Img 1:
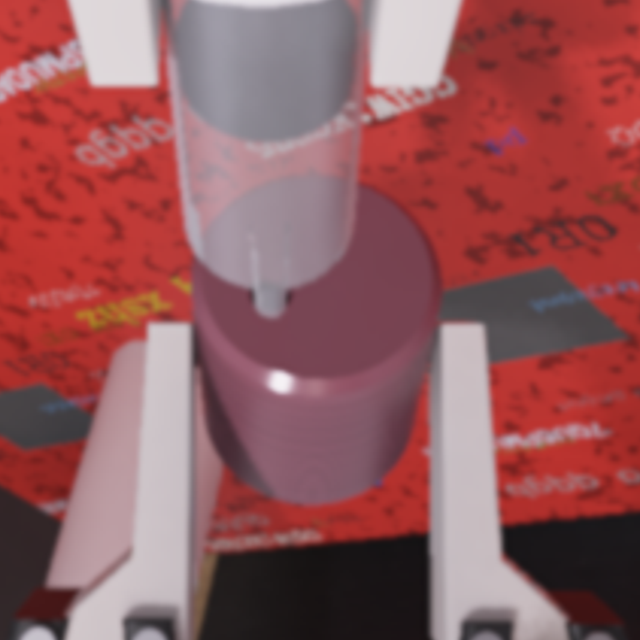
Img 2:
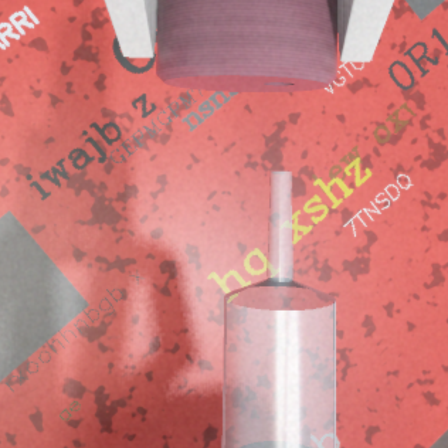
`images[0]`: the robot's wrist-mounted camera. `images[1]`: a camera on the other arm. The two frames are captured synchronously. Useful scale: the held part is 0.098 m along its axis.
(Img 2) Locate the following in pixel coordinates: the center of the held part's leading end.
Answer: [280, 171]
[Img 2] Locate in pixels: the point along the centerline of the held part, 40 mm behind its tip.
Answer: [279, 410]
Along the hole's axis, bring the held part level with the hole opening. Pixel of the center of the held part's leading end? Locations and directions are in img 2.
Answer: [282, 78]
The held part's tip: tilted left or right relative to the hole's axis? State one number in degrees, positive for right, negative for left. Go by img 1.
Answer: 1
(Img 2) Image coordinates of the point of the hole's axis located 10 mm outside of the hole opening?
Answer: [278, 136]
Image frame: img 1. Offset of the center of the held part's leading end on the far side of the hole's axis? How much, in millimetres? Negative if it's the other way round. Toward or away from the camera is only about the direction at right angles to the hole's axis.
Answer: -10.4
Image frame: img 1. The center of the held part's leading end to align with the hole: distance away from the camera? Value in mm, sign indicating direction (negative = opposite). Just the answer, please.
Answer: 10.4
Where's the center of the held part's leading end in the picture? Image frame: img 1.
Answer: [270, 304]
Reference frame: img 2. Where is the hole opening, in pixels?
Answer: [278, 84]
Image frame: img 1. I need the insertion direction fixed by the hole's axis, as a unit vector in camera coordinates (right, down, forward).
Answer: [0.02, 0.57, 0.82]
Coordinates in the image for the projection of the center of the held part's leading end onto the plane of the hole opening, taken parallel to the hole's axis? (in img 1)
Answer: [270, 361]
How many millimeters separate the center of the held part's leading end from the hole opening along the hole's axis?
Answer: 16.3 mm
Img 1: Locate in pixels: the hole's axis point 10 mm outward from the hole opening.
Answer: [271, 256]
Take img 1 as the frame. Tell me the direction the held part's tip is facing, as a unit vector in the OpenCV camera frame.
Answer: [0.03, 0.57, 0.82]
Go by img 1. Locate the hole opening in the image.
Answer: [271, 292]
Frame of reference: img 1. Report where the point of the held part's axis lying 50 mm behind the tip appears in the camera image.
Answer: [267, 60]
